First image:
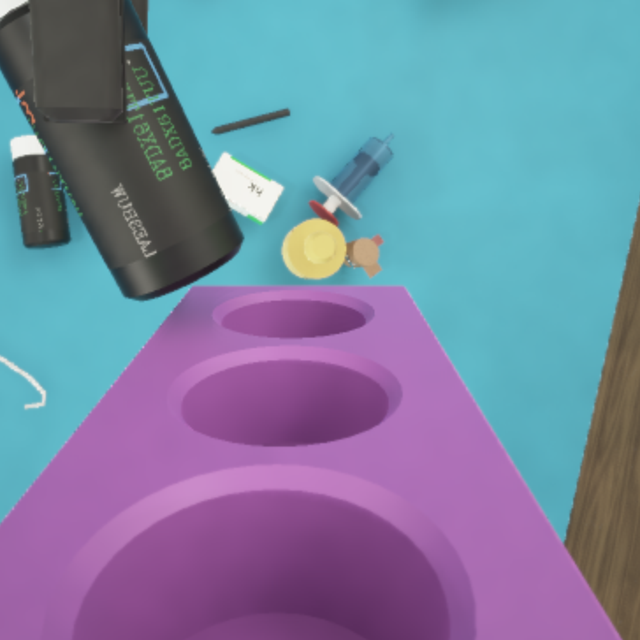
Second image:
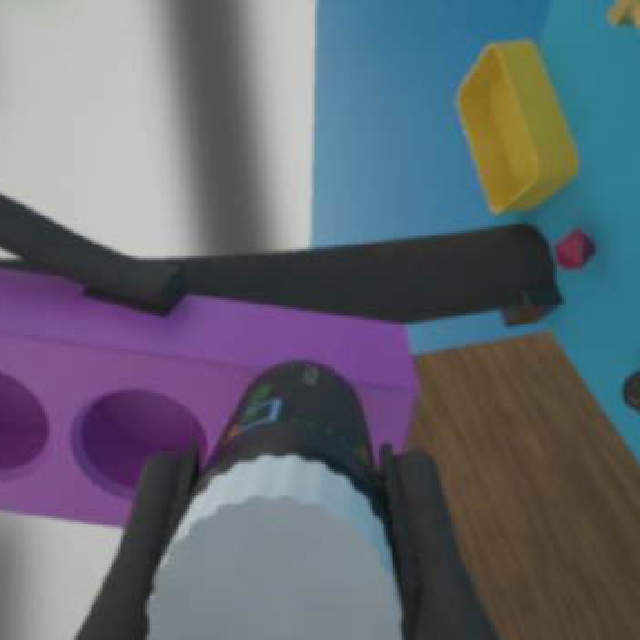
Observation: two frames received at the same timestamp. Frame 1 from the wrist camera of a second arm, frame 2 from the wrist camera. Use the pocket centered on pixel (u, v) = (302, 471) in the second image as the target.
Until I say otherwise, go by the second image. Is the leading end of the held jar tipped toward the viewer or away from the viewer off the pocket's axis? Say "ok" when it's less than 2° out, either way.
away

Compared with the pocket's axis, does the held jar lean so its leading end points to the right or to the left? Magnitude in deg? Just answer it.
1° right

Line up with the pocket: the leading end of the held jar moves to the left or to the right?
right

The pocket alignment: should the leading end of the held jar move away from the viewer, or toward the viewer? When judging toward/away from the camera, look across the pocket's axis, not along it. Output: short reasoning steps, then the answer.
The second image: leading end at (300, 423), pocket at (302, 471)
The first image: leading end at (188, 272), pocket at (293, 310)
Let g be the gap along the axis, d the offset away from the second image's camera, and s the offset to the right in the second image
s ≈ -1.0 mm
In the second image it looks -9.6 mm out along the axis: 0.7 g + 0.71 d = -9.6
In the first image it looks -22.9 mm across the axis (right is positive): 1.0 d - 0.05 s = -22.9
Solving: g = 9.6 mm, d = -23.0 mm
=> away
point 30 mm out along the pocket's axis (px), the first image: (293, 177)
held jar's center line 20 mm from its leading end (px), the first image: (146, 189)
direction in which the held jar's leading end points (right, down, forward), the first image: [0.40, 0.89, 0.21]
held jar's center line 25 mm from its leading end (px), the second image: (295, 465)
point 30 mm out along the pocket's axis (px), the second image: (296, 585)
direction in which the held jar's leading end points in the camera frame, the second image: [0.06, 0.06, 1.00]
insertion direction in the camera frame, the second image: [0.06, -0.35, 0.93]
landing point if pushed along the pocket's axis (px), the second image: (302, 395)
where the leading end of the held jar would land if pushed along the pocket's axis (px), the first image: (190, 314)

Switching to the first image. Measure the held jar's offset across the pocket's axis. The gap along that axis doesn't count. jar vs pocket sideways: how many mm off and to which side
23.0 mm, left

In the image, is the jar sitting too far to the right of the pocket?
No
